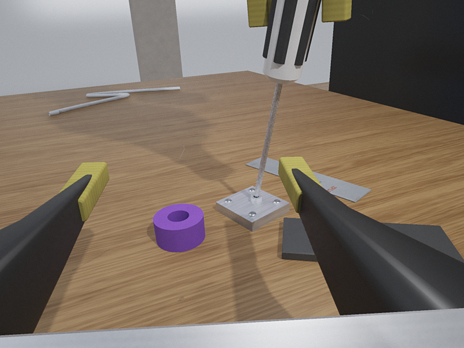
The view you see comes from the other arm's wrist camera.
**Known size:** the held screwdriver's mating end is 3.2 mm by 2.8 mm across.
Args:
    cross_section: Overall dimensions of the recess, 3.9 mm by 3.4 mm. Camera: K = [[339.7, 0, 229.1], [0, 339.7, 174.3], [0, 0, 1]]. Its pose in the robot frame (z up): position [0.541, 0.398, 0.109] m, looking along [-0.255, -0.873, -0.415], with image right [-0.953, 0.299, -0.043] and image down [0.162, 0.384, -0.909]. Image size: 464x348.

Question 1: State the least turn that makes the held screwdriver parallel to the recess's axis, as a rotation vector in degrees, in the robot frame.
[13, 6, 0]
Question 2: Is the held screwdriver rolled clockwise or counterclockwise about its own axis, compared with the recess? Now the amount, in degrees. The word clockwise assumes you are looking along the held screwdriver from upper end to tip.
Can't tell exactly from this view: somewhere between 1° clockwise and 86° counterclockwise. A closer look or another angle would help.
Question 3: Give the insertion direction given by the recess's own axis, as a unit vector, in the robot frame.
[0.00, 0.00, -1.00]
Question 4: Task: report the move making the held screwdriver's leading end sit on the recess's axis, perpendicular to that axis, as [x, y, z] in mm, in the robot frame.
[0.2, 0.1, 0.0]
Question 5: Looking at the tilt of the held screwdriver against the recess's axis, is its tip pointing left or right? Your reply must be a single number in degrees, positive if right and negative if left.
-10
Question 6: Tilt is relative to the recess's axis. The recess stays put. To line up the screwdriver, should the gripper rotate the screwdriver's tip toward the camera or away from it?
Rotate the tip 10° toward the camera.
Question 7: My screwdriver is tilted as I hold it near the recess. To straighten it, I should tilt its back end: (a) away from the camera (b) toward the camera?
a
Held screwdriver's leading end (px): (256, 195)
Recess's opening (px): (256, 196)
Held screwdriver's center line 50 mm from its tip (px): (271, 121)
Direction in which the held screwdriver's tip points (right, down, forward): [-0.12, 0.81, 0.57]
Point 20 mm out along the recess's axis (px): (255, 166)
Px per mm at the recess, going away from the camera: 0.8
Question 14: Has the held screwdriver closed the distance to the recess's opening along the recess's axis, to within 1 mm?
Yes
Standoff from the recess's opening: 0.5 mm
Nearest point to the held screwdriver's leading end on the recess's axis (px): (256, 195)
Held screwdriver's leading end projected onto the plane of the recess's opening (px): (256, 196)
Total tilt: 14°
